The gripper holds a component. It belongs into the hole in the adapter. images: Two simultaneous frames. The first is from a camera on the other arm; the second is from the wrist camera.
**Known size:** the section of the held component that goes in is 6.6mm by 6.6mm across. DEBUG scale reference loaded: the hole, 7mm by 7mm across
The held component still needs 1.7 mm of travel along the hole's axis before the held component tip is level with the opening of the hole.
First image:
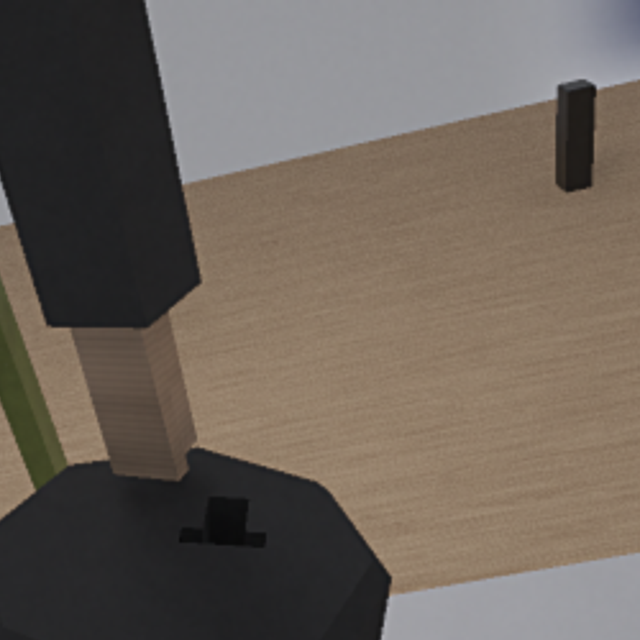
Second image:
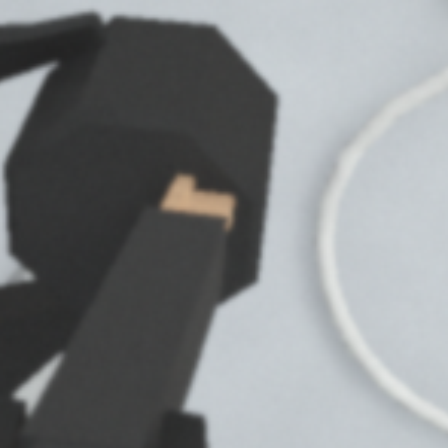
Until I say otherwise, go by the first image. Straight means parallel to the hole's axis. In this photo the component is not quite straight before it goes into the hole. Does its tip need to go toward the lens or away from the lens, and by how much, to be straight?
Away from the lens, 2°
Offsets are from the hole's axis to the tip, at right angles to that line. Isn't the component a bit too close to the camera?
No
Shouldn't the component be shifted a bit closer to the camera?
Yes
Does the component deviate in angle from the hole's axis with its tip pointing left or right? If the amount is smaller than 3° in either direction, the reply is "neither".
Right
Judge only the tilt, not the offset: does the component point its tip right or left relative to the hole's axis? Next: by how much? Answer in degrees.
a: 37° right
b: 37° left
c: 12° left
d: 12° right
d
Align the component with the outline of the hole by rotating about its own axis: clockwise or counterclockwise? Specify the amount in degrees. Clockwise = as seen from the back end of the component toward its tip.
Counterclockwise, 22°
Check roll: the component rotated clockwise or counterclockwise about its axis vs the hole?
Clockwise
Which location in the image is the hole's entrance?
(225, 520)
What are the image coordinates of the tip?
(164, 458)
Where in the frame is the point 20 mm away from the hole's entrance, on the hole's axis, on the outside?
(232, 280)
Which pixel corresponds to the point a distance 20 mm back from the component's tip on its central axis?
(104, 223)
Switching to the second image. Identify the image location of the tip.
(204, 204)
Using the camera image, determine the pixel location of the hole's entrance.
(172, 248)
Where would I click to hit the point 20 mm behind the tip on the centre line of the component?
(173, 276)
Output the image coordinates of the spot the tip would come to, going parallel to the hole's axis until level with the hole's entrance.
(205, 197)
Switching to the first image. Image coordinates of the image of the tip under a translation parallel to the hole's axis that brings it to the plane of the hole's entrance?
(165, 475)
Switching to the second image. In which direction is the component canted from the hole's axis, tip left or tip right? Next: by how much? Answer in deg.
Right, 5°
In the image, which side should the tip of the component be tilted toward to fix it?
Left
